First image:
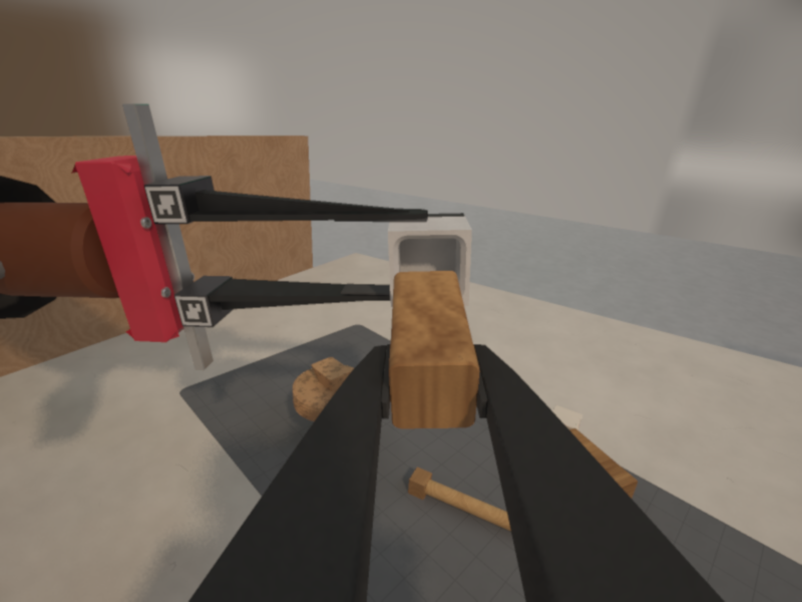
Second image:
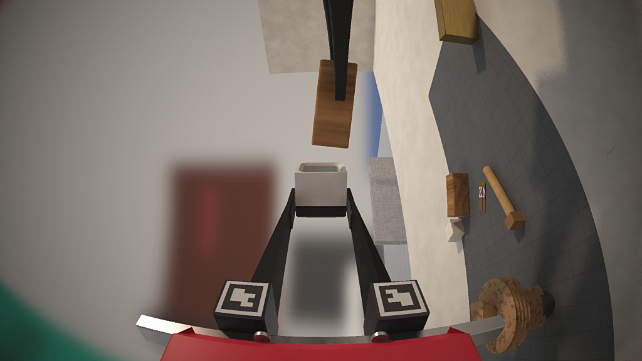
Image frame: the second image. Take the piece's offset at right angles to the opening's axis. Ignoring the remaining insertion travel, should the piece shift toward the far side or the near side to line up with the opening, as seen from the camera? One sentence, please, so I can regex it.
It should shift toward the far side.
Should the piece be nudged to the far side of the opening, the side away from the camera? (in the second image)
Yes
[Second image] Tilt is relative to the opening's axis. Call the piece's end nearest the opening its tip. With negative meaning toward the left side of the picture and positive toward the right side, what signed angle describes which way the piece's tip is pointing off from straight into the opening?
-6°
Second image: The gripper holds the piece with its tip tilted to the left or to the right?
The tip is tilted to the left.
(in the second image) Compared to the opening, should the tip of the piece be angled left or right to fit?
Right.
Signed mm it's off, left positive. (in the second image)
-5.6 mm
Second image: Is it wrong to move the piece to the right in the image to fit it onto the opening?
Yes
